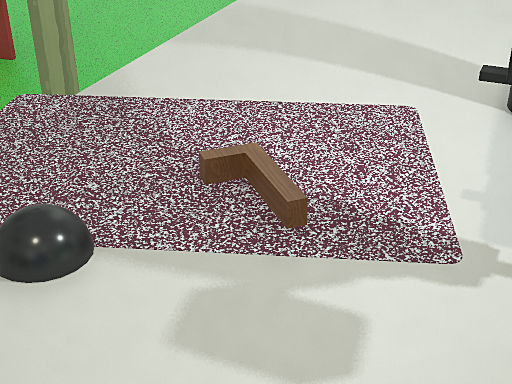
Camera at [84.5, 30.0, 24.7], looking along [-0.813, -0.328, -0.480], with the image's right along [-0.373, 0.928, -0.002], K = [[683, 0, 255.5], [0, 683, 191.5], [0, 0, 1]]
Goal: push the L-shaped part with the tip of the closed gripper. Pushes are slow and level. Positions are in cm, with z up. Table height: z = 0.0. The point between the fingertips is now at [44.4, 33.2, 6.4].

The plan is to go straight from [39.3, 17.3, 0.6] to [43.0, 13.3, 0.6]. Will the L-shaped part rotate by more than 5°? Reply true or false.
true
